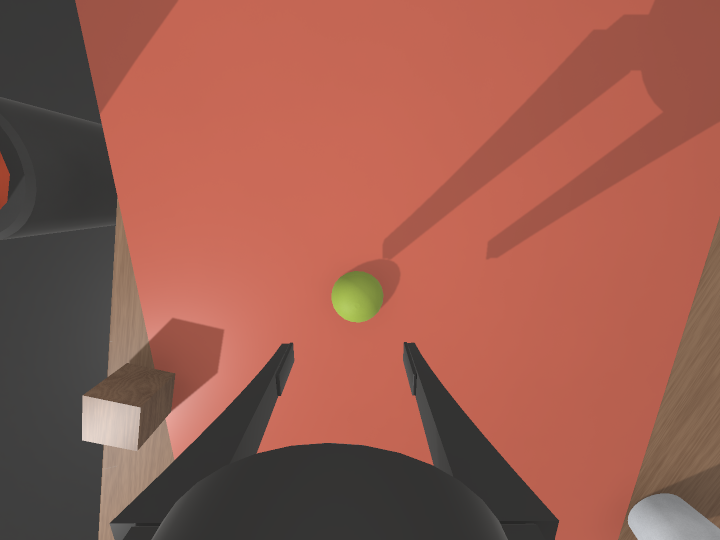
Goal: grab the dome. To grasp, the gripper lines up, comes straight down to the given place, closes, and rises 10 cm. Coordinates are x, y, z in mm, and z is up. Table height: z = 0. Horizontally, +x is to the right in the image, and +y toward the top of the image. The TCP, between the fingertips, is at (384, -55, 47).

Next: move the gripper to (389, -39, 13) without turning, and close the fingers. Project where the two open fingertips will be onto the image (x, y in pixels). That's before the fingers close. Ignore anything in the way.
(309, 303) and (403, 302)

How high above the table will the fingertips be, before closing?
13 mm

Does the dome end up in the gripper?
No.
